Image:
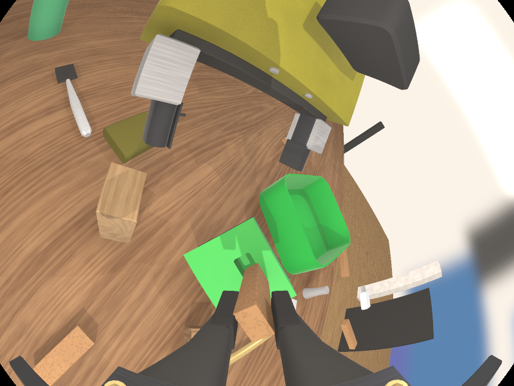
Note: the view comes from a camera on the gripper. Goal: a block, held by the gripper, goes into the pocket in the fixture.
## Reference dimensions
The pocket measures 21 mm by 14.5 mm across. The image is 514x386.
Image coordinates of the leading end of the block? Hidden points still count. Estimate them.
x=256, y=275
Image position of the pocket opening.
x=247, y=267
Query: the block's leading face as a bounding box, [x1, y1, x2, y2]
[244, 262, 268, 287]
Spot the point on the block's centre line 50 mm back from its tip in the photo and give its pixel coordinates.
x=255, y=304
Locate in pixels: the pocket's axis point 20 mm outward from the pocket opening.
x=245, y=275
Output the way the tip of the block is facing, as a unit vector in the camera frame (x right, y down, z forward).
[0.02, 0.11, 0.99]
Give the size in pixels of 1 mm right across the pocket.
1.3
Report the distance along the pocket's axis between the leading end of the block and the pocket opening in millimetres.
Unclear at this size: about 0 to 8 mm. A closer look would settle it.
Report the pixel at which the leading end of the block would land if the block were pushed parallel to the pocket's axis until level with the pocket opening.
x=256, y=274
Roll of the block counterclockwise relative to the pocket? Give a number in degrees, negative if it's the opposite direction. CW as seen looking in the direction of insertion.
-1.2
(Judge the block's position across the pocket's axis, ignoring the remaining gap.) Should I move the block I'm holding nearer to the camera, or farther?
I should move it nearer.
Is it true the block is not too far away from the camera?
No
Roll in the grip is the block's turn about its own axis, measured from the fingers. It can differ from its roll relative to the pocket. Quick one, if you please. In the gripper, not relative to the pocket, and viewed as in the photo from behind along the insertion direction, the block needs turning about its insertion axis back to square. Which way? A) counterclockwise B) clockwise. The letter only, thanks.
B
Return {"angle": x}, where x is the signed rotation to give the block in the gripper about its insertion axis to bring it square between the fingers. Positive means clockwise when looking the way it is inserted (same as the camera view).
{"angle": 28.1}
